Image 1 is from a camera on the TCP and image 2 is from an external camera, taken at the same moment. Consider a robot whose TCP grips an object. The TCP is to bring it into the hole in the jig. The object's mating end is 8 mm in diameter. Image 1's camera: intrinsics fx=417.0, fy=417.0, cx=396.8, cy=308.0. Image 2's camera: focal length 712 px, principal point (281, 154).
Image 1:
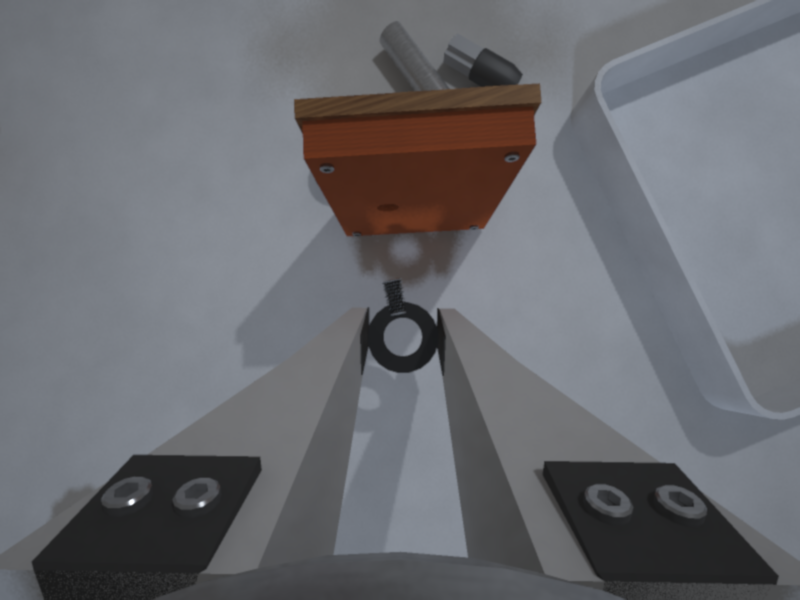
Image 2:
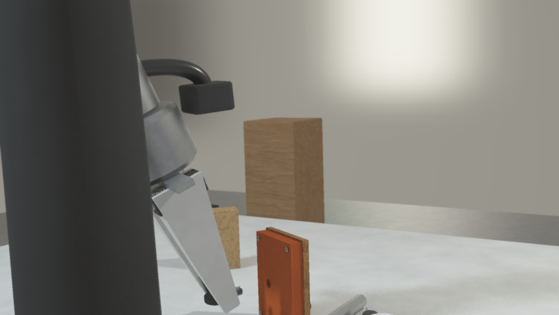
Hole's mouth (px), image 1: (388, 207)
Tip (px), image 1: (391, 280)
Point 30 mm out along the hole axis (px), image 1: (391, 285)
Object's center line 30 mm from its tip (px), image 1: (407, 358)
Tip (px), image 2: (240, 290)
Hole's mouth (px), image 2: (268, 283)
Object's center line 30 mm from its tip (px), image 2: (211, 299)
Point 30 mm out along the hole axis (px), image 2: (238, 289)
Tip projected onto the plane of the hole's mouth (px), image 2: (268, 285)
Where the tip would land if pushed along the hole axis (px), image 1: (388, 209)

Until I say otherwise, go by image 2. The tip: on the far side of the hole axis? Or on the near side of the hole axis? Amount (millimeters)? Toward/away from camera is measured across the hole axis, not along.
Far side, 0.5 mm
